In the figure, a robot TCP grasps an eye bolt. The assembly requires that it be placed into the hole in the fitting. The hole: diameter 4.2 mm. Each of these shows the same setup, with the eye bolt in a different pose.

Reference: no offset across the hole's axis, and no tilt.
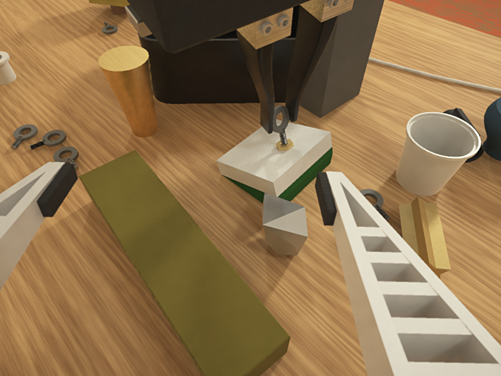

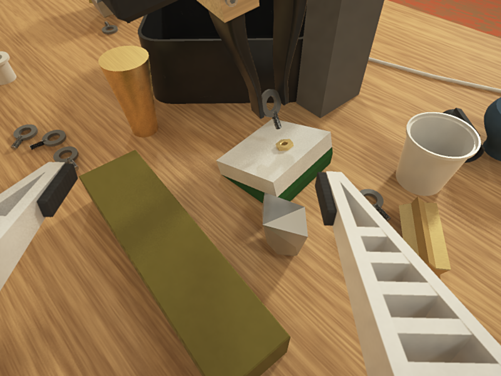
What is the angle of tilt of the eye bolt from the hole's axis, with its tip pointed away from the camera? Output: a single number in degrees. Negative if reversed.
-3
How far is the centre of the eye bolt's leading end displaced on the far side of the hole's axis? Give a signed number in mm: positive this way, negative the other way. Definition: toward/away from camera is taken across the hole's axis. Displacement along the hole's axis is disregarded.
+2.6
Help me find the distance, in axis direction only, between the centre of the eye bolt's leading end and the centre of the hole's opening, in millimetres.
10.1

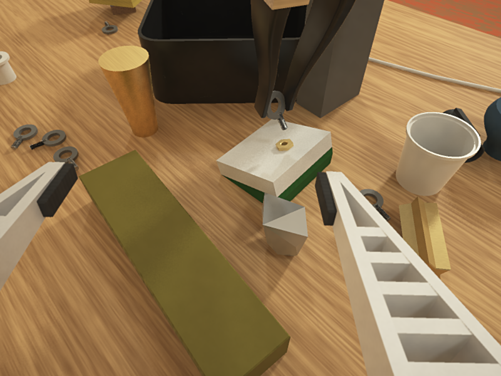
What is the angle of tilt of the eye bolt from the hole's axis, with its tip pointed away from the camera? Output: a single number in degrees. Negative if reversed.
+3
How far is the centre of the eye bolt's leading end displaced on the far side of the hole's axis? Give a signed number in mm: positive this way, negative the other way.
-1.4
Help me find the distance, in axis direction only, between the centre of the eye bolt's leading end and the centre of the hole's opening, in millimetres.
11.2

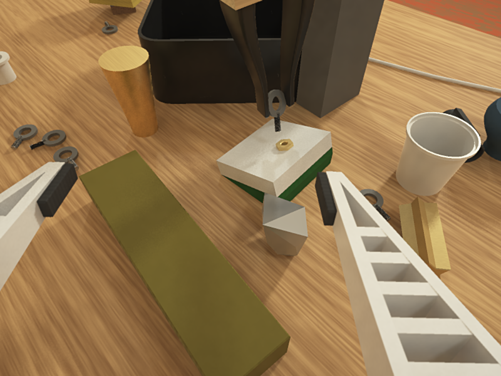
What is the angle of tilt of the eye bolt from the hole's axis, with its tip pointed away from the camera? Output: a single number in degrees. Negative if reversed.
-19
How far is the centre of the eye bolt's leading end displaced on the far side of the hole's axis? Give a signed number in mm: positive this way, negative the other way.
+0.9
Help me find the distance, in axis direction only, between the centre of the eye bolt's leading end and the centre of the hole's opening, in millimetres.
8.8

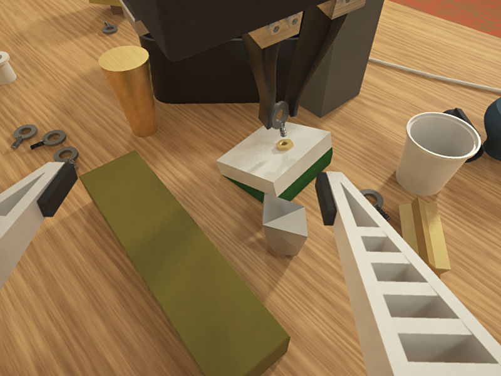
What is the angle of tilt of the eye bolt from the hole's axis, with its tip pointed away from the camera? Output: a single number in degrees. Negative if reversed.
+17
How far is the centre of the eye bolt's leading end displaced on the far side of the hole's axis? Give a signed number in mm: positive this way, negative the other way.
-1.8
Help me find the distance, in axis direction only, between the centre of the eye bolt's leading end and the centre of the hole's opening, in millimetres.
7.0
